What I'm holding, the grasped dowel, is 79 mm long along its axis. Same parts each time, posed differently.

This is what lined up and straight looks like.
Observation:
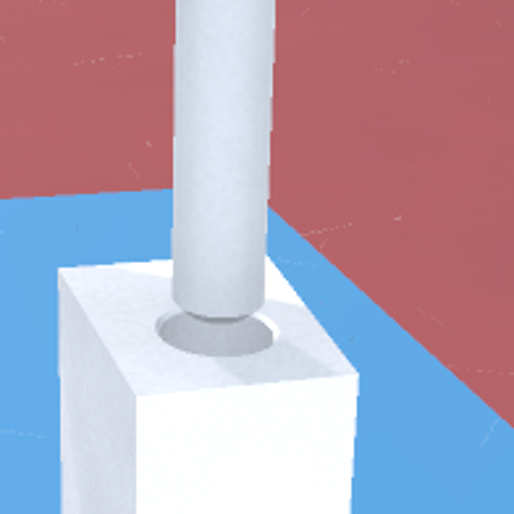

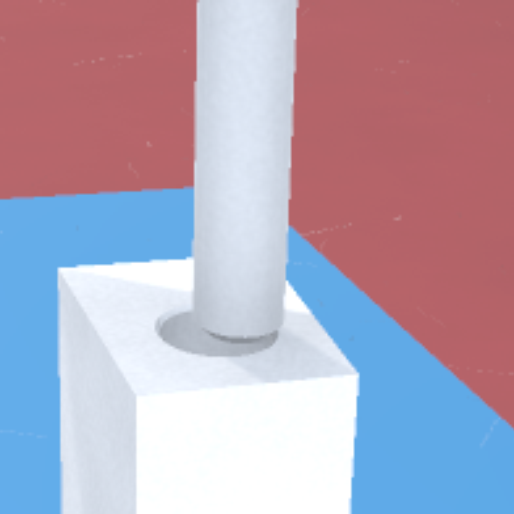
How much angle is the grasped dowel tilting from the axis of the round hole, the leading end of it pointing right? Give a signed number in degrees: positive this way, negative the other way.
0.2

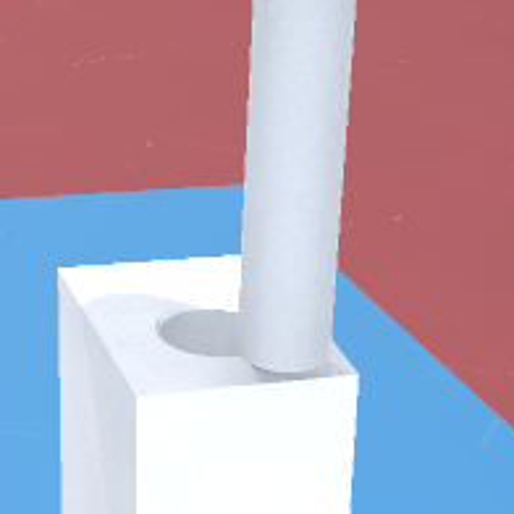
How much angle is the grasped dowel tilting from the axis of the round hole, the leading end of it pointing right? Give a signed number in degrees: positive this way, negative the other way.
-0.9
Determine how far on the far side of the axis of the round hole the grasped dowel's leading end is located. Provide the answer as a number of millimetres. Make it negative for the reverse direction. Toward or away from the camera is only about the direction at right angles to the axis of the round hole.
-8

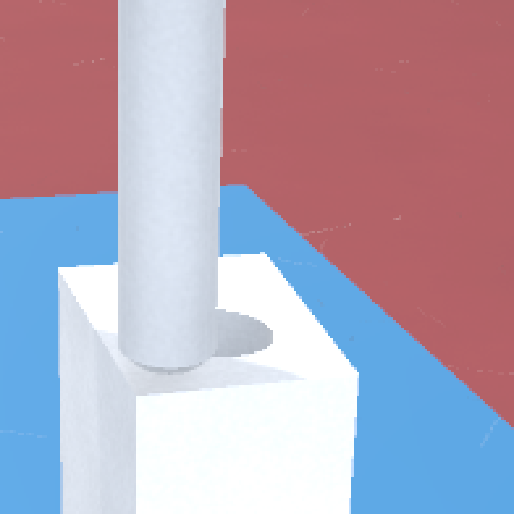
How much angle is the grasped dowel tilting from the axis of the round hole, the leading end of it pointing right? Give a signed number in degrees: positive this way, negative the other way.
0.0
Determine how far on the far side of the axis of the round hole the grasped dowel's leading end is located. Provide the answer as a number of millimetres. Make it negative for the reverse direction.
-14

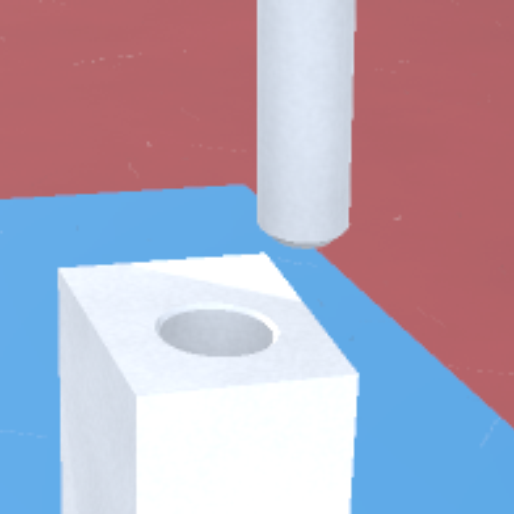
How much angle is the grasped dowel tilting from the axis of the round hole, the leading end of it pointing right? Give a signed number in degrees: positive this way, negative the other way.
1.7
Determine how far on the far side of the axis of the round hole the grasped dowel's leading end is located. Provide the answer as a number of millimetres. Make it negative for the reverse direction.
3

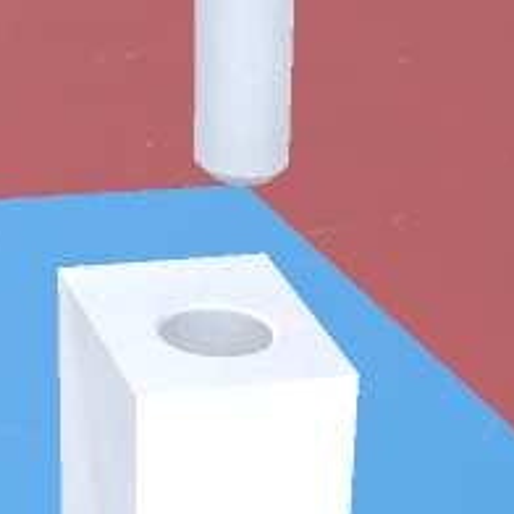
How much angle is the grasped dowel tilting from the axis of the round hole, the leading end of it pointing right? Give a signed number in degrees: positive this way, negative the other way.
0.5
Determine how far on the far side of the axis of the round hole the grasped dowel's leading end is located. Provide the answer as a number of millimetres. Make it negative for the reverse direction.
4

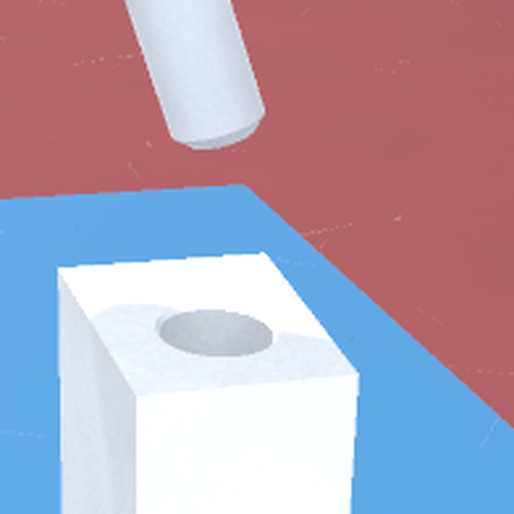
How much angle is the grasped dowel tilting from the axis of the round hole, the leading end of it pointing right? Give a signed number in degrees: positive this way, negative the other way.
19.2
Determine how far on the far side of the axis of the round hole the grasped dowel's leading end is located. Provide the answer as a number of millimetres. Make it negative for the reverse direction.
-4

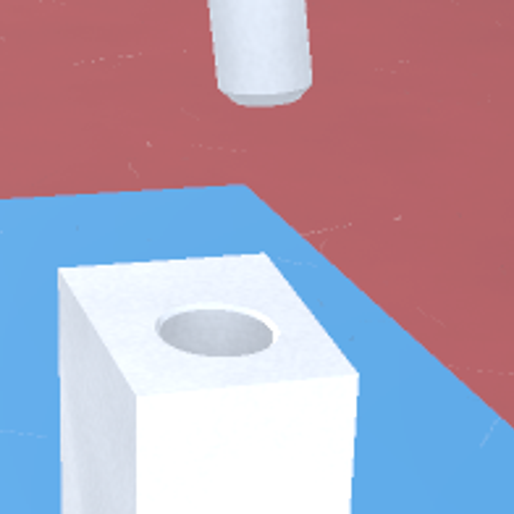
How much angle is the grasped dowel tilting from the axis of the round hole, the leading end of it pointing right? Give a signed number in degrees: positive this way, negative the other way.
8.0
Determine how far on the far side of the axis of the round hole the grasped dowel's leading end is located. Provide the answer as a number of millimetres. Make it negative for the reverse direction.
5
